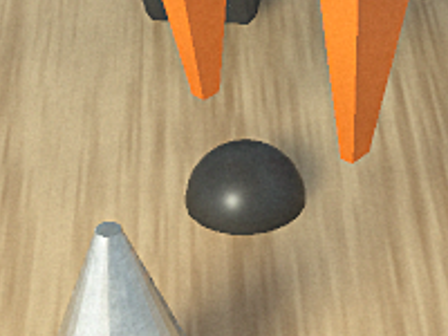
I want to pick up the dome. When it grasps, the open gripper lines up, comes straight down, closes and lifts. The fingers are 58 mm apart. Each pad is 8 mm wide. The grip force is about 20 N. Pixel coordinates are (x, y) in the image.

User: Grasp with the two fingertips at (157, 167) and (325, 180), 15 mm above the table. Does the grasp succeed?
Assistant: No
